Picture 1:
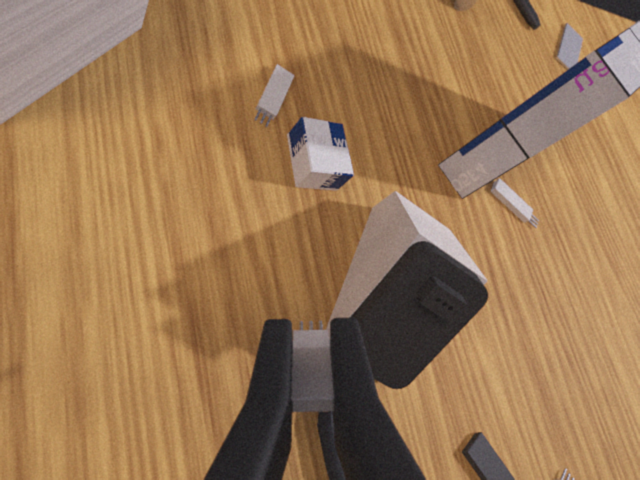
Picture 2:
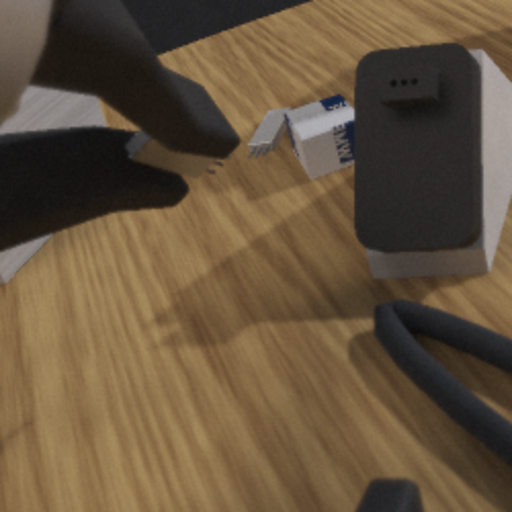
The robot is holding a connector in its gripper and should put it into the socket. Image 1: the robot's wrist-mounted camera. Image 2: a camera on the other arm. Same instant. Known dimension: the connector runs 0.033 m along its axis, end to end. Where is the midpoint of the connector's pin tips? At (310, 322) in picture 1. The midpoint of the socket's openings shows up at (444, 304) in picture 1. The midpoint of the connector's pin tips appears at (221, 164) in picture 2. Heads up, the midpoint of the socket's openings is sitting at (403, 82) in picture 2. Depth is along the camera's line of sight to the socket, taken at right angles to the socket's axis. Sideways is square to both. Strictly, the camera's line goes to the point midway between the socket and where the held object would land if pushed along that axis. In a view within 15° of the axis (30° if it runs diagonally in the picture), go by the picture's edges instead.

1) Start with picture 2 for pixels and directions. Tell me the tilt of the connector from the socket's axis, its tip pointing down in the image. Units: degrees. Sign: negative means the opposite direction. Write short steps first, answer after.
Tip at (221, 164)
30 mm back along its center line: (149, 139)
If it were straight, that would be at (150, 142)
The difference has a component of 2.2 px up in the image
At about 5.24 px/mm, that's 2.2 / 5.24 = 0.4 mm
Its back end leans asin(0.4 / 30) = 1° that way, so its tip points down in the image
=> 1
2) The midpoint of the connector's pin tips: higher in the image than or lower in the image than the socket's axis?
Lower
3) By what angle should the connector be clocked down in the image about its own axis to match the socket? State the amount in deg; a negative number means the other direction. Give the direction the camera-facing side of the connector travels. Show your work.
Across its tip, its midline runs from (212, 173) to (231, 155)
Matched to the socket, that would run from (210, 166) to (233, 163)
So it's rolled about 36° up in the image
=> 36
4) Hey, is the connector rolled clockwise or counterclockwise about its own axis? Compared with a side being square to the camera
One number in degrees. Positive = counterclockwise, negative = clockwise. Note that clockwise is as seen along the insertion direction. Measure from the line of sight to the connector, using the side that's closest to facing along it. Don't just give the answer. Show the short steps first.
Across its tip, its midline runs from (212, 173) to (231, 155)
Square to the camera, that would run from (217, 177) to (226, 151)
So it's rolled about 33° clockwise
=> -33
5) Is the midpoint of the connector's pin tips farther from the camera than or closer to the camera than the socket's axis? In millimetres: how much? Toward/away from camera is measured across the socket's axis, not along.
Farther, 23.5 mm
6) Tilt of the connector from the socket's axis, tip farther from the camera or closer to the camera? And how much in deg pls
Closer, 1°
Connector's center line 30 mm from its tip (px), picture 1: (312, 396)
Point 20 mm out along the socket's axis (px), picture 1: (463, 342)
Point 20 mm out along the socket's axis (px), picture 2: (375, 61)
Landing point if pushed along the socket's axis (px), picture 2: (258, 176)
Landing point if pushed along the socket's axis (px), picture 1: (310, 288)
